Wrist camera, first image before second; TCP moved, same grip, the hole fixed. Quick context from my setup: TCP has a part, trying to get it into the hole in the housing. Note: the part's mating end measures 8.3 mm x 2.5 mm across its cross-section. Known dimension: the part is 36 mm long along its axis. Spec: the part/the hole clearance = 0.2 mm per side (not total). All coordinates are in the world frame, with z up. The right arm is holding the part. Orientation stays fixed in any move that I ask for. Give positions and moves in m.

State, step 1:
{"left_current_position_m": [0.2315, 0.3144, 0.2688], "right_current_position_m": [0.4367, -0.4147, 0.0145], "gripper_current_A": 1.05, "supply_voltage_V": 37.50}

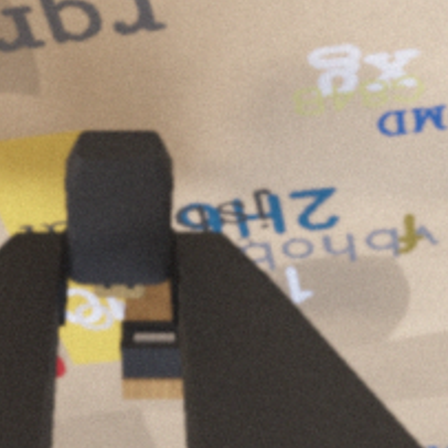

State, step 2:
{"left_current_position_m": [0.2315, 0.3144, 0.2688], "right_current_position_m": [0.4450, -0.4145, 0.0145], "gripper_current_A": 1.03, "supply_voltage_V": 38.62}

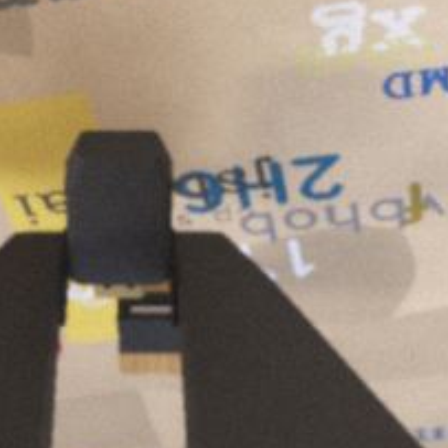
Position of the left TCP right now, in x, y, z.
[0.2315, 0.3144, 0.2688]
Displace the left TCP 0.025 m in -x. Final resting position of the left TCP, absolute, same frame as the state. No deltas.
[0.2065, 0.3144, 0.2688]
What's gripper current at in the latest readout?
1.03 A
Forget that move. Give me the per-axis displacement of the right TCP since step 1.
[0.0083, 0.0002, 0.0000]
